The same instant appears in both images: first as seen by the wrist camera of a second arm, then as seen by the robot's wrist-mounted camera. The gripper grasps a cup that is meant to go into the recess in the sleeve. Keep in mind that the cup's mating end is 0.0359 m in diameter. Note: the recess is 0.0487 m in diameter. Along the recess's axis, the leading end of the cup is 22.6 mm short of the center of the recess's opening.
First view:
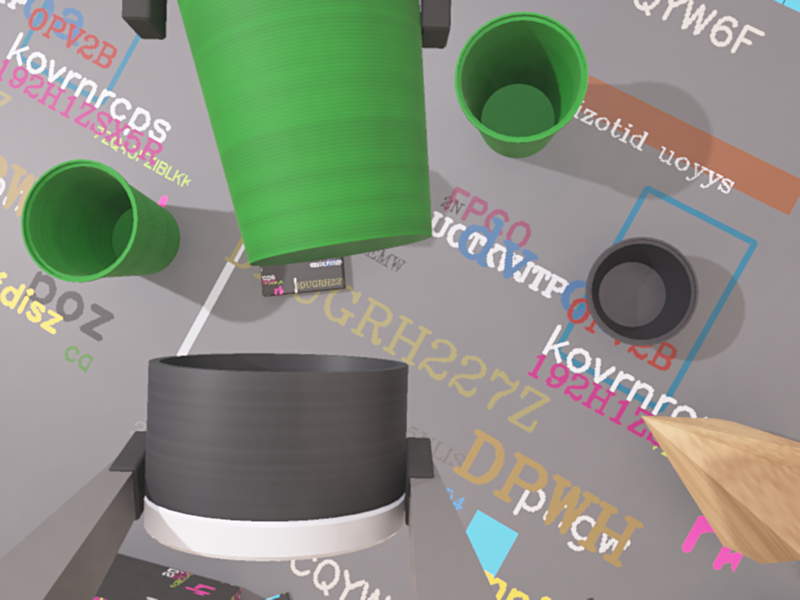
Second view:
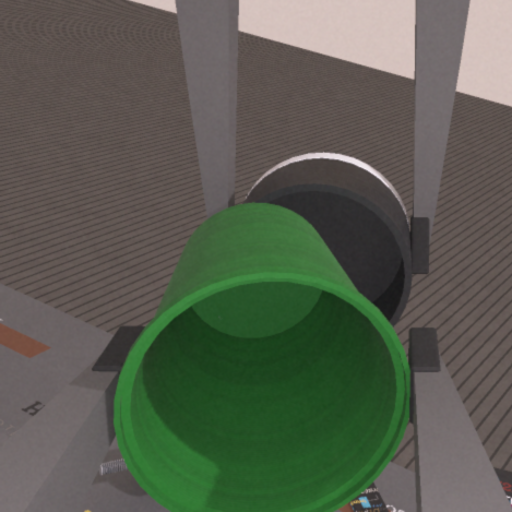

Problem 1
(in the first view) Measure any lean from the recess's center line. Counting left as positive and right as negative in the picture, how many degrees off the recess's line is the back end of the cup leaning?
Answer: 10.7°
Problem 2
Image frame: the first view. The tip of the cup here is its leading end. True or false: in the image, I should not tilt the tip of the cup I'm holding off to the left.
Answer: False
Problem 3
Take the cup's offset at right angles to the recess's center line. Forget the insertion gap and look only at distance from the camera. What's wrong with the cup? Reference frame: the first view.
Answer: Too close to the camera.
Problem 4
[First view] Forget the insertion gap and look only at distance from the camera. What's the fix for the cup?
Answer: Move it away from the camera.
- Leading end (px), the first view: [341, 250]
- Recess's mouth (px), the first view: [281, 361]
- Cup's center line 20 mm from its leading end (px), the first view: [325, 149]
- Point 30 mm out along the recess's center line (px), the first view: [285, 217]
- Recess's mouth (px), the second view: [315, 276]
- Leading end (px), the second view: [255, 272]
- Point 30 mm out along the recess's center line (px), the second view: [304, 325]
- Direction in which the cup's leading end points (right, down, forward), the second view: [-0.23, -0.29, 0.93]
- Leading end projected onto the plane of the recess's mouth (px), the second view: [268, 240]
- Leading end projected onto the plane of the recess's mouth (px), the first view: [338, 367]
